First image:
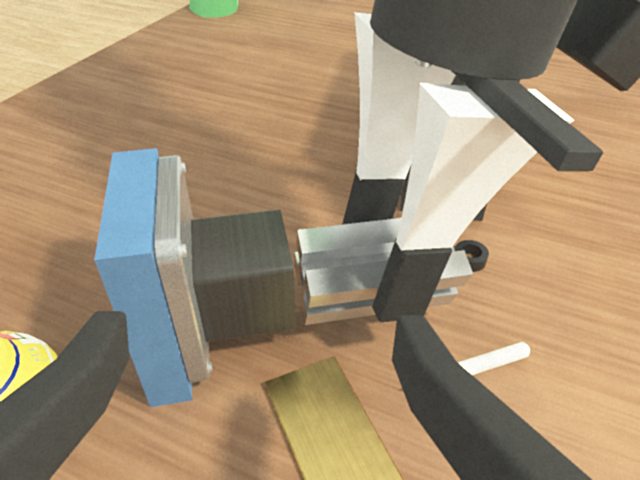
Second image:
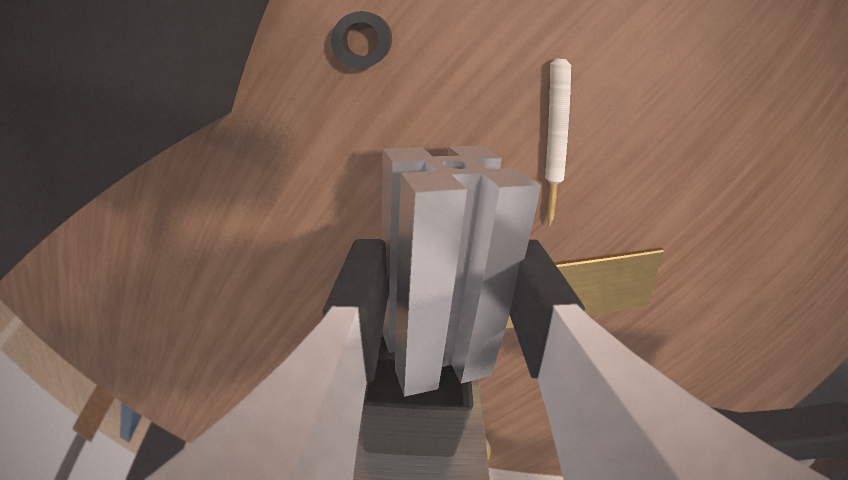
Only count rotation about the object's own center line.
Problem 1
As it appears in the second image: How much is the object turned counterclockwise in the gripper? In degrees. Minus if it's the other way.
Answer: 18.3

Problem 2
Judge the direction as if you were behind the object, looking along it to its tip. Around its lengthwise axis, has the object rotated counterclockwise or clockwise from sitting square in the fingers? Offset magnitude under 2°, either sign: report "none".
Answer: Counterclockwise

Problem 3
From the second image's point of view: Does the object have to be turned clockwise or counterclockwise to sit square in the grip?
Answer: Clockwise

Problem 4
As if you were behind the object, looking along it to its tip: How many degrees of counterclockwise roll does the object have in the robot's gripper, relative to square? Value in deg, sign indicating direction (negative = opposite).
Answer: 18.3
